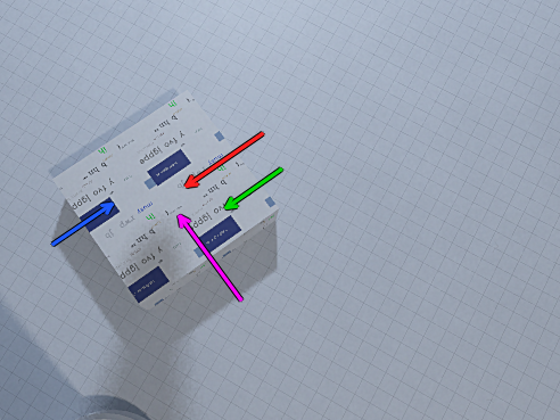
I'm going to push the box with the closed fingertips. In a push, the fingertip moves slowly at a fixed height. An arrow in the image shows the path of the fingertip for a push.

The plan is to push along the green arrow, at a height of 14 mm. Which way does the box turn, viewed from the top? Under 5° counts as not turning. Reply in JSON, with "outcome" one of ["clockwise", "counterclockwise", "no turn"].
{"outcome": "clockwise"}
